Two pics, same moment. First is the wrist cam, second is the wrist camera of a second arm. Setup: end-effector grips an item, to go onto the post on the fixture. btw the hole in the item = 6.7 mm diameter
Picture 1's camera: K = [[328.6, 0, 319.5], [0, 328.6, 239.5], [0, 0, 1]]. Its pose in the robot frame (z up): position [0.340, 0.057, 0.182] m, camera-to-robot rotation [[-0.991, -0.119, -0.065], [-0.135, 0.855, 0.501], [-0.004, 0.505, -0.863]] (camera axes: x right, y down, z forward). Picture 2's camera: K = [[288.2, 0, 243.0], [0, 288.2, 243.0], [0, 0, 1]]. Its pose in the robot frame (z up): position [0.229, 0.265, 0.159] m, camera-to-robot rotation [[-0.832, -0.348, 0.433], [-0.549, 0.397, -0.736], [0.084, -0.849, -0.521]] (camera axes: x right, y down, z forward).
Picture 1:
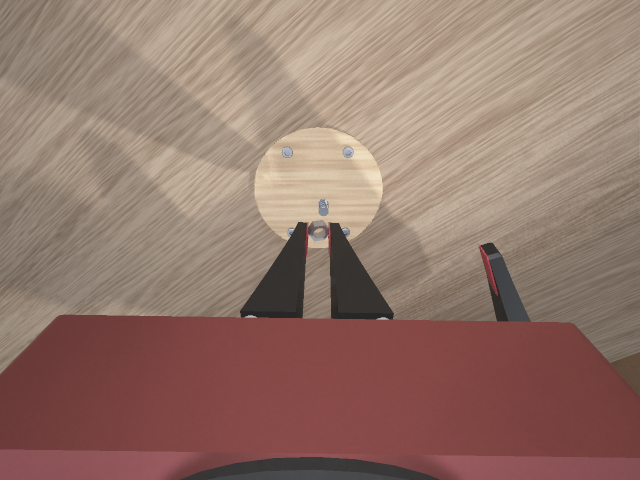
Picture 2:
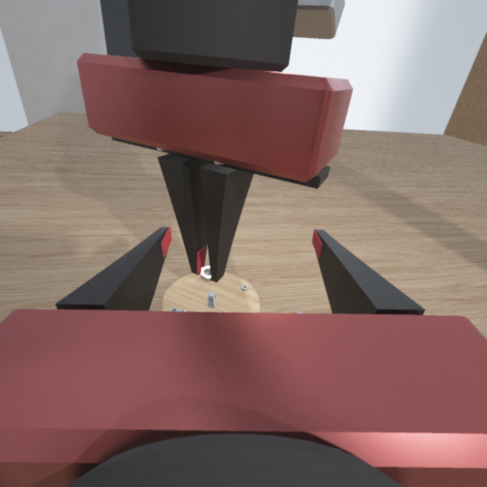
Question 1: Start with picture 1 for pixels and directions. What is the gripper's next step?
Tilt the item's tail end 13 deg left and 10 deg to the near side, pivoting on its leading end. Shift the item 3.2 mm right and 1.5 mm to the near side. Then slide it straight on.

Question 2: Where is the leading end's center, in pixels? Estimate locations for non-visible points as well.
(317,227)

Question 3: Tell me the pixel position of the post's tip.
(323,211)

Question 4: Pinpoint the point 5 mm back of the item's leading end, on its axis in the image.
(319,233)

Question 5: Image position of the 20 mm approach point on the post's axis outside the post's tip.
(323,228)

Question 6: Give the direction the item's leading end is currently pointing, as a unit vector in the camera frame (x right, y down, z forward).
[-0.23, -0.63, 0.74]

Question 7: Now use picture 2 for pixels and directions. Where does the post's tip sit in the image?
(211,293)

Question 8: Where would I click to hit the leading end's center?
(207,276)

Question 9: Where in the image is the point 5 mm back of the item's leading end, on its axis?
(208,272)

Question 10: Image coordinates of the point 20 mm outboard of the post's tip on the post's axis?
(212,272)

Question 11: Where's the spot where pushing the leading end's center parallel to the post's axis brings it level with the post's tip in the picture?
(207,293)

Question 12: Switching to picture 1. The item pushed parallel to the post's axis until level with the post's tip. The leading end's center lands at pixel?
(317,214)
